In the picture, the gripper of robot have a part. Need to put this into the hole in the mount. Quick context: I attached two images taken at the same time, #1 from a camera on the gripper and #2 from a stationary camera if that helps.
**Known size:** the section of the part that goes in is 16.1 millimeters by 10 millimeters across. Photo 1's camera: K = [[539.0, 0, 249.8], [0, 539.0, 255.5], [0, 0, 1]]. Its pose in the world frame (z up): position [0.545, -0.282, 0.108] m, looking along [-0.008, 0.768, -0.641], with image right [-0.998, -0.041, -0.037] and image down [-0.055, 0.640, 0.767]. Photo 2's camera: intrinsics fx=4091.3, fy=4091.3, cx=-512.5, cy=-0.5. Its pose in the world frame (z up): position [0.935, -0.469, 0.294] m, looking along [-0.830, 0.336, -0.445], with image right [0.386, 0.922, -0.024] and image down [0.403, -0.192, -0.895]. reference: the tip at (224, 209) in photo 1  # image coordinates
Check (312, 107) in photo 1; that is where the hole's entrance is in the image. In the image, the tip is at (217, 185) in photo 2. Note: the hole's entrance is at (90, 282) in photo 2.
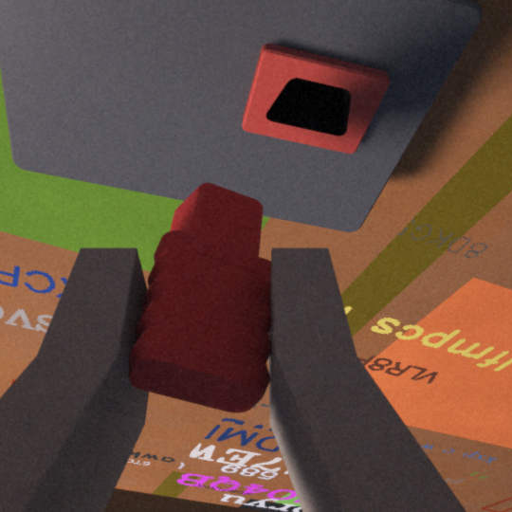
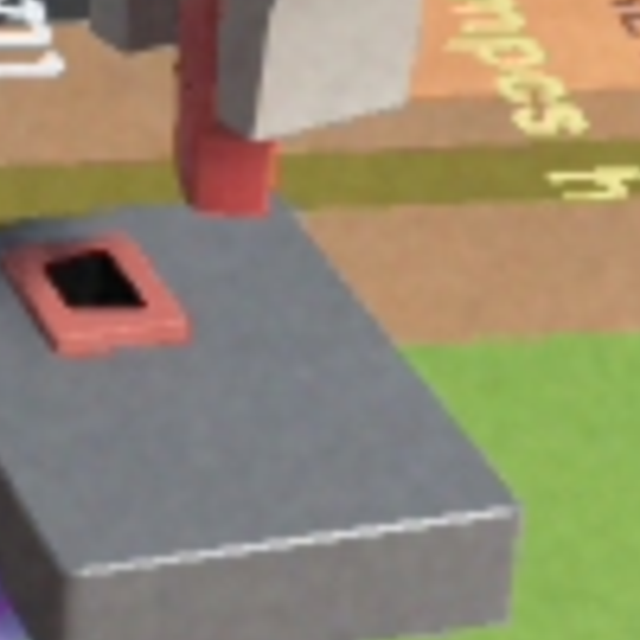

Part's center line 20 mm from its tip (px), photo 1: (210, 299)
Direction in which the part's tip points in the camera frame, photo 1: [0.08, -0.76, 0.65]
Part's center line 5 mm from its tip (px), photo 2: (220, 151)
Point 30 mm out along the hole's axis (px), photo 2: (100, 80)
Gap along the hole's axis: 20.6 mm
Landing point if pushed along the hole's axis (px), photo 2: (208, 324)
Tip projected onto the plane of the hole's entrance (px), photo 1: (231, 137)
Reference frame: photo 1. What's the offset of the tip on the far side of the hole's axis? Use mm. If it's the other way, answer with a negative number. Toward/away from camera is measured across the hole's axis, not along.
+7.5
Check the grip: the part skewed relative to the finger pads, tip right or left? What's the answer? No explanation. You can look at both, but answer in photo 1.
Right
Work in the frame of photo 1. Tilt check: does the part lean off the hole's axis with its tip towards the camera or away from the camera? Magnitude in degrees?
1 degree away
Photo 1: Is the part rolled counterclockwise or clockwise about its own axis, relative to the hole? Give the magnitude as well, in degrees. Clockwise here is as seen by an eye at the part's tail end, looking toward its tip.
9 degrees clockwise
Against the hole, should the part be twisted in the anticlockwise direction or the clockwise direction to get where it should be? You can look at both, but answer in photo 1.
anticlockwise
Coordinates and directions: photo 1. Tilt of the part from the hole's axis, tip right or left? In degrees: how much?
3 degrees right
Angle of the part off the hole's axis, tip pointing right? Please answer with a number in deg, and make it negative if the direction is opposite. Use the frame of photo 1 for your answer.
+3
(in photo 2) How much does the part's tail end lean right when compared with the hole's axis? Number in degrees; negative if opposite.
+1
